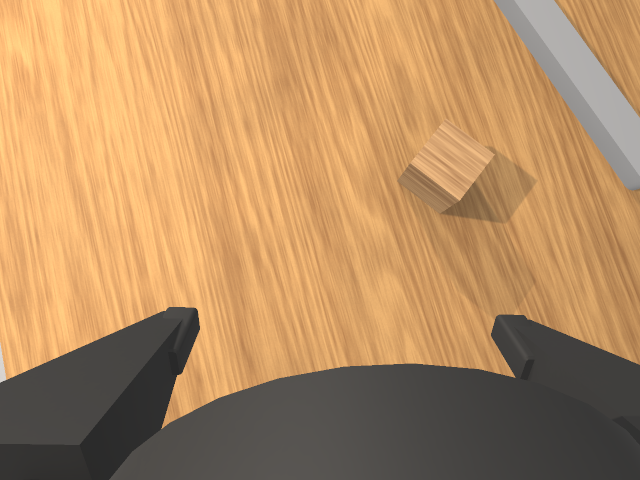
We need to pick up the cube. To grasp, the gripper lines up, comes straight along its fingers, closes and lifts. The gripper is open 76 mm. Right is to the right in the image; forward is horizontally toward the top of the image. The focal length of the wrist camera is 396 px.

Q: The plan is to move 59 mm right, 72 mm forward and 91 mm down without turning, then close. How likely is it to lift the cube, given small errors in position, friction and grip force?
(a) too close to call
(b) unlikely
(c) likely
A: c

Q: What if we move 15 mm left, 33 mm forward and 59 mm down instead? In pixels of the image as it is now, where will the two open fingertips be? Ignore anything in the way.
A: [204, 229] and [386, 234]
